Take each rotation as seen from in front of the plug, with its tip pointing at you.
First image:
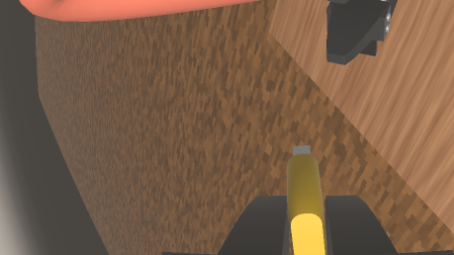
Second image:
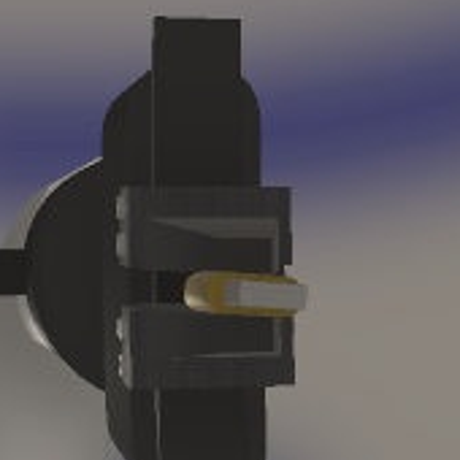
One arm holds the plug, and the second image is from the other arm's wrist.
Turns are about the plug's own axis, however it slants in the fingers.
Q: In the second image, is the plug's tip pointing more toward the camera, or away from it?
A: toward

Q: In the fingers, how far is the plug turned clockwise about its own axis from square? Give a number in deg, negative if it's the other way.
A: 5

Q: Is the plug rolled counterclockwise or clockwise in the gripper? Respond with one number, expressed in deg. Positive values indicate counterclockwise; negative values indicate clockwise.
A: -5
